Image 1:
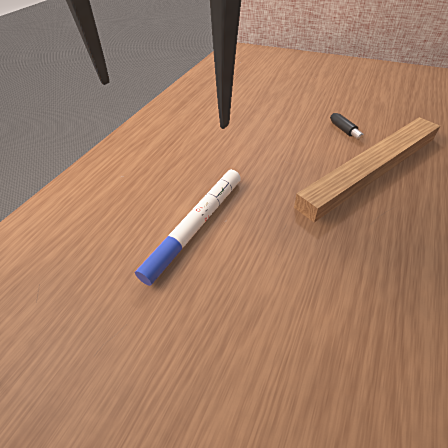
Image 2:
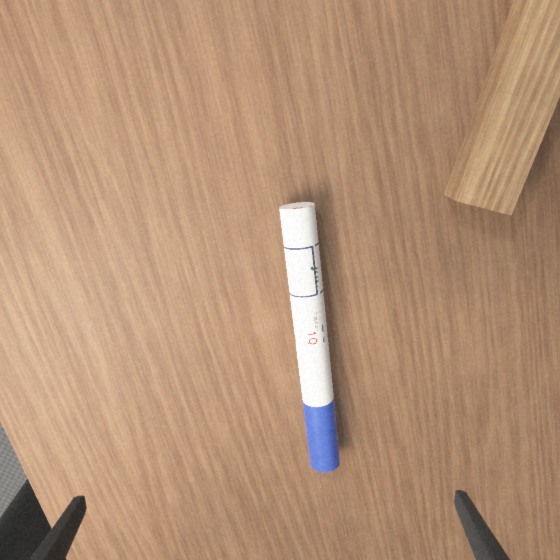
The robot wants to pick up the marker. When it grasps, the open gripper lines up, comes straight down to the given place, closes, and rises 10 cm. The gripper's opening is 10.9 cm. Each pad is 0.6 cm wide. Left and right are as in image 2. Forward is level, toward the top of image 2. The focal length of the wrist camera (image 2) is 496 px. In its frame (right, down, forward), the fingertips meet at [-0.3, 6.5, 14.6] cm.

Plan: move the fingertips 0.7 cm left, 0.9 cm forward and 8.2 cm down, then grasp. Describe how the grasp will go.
The fingers miss it, and close on air.

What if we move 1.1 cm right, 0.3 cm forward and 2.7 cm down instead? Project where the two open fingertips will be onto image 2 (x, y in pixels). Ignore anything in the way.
[144, 437] and [460, 432]

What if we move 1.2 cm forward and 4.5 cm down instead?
[127, 385] and [418, 380]

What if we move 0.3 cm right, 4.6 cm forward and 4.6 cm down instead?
[125, 302] and [433, 296]
